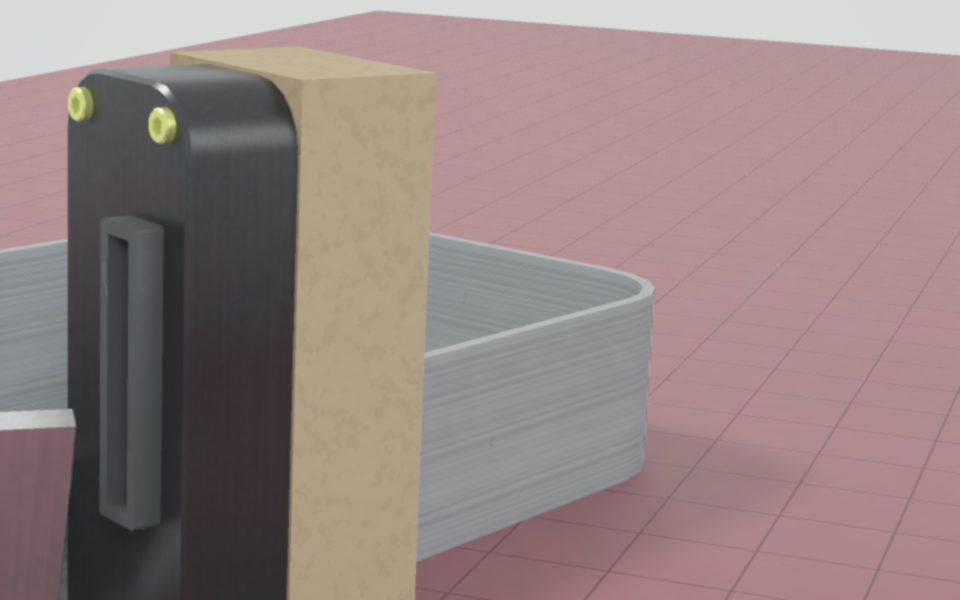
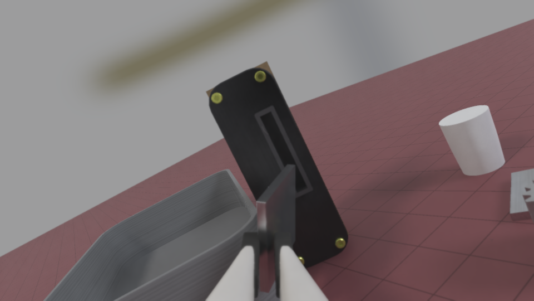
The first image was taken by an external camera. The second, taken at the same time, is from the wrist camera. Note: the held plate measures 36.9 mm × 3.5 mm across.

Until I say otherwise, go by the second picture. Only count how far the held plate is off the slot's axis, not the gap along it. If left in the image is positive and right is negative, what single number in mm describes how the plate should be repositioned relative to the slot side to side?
+3.3 mm
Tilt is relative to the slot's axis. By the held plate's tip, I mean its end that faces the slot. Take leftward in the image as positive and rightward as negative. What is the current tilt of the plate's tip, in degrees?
-19°
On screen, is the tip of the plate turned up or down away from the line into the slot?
up
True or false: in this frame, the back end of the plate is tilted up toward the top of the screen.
False
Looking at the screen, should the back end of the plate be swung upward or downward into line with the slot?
upward
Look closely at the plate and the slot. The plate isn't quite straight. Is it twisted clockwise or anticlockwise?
clockwise
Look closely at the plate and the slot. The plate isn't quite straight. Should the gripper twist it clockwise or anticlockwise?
anticlockwise
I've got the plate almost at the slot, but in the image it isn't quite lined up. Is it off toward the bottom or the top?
bottom
